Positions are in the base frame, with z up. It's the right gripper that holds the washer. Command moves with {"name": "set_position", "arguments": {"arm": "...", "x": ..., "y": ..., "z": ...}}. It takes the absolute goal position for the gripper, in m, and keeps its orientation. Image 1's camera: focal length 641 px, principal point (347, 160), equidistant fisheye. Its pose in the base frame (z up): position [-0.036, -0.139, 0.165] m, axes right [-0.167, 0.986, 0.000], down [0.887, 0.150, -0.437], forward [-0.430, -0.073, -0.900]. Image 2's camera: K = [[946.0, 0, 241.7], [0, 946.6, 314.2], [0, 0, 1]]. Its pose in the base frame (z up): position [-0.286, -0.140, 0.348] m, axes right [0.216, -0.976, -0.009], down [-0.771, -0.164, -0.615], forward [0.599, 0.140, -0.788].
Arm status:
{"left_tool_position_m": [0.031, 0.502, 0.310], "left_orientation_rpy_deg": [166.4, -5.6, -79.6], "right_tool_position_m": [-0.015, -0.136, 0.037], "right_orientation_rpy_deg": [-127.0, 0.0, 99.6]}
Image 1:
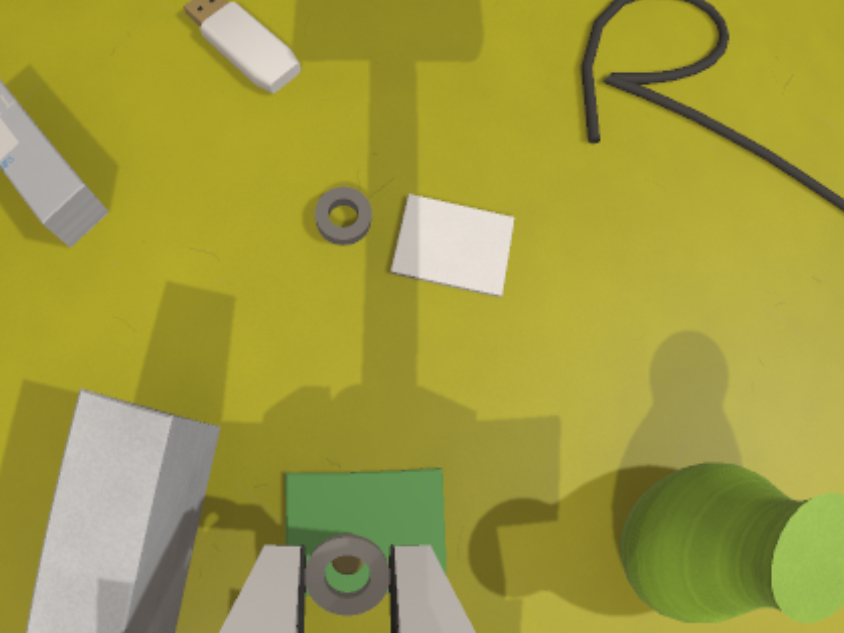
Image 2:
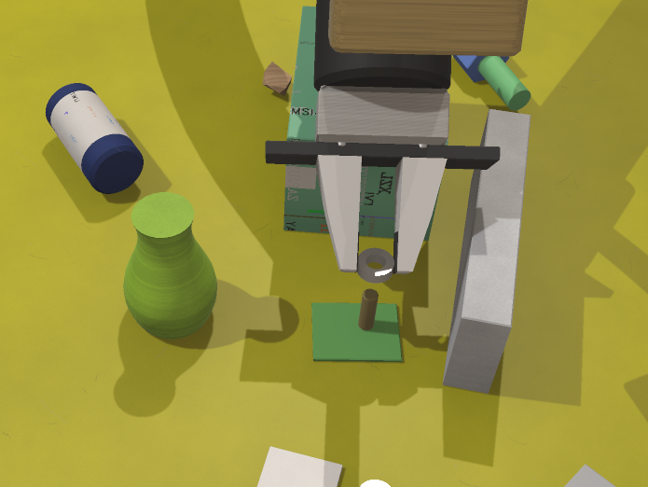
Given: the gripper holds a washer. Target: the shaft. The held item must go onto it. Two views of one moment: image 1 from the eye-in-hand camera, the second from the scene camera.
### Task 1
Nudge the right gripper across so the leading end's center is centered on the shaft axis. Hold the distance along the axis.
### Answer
{"name": "set_position", "arguments": {"arm": "right", "x": -0.014, "y": -0.136, "z": 0.037}}

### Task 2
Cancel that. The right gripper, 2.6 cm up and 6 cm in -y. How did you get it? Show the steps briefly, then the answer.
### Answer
Now at [-0.015, -0.136, 0.037]
Move by [0.000, -0.060, 0.026]
x: -0.015 + 0.000 = -0.015
y: -0.136 - 0.060 = -0.196
z: 0.037 + 0.026 = 0.063
=> {"name": "set_position", "arguments": {"arm": "right", "x": -0.015, "y": -0.196, "z": 0.063}}

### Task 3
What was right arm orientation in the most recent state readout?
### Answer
[-127.0, 0.0, 99.6]
